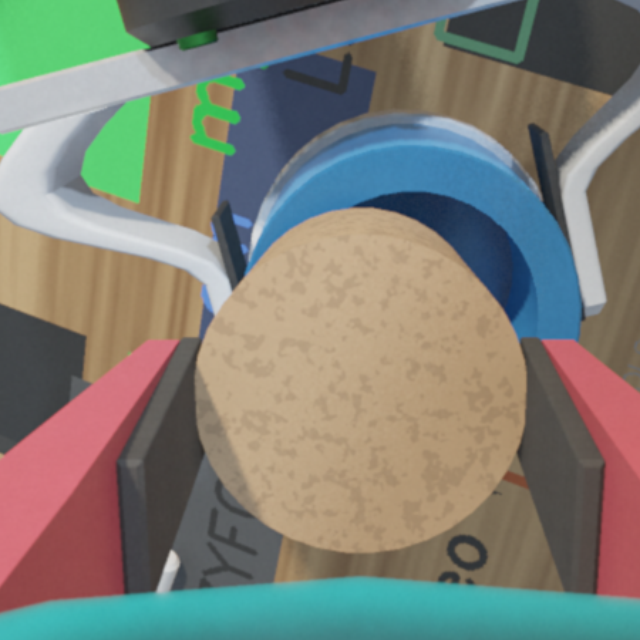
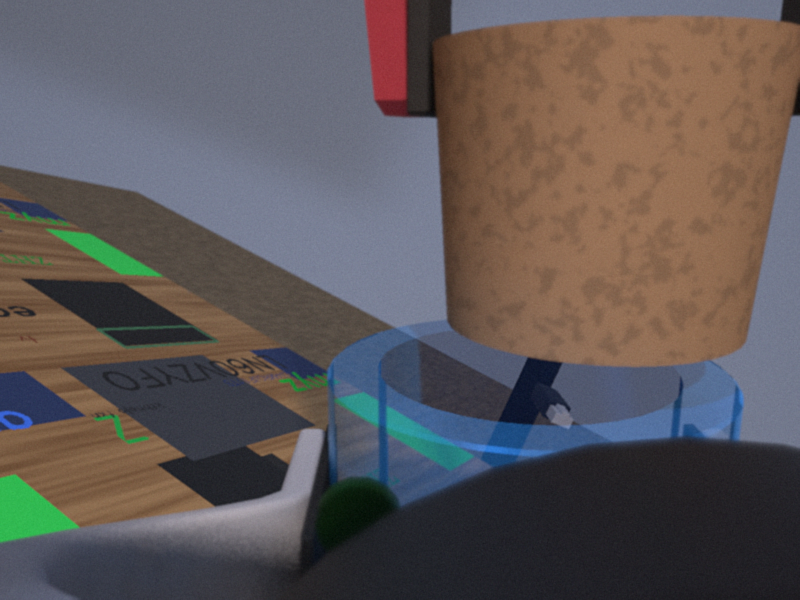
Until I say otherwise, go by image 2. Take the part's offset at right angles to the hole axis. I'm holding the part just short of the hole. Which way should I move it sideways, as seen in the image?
Left.
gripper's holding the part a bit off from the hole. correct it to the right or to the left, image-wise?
to the left
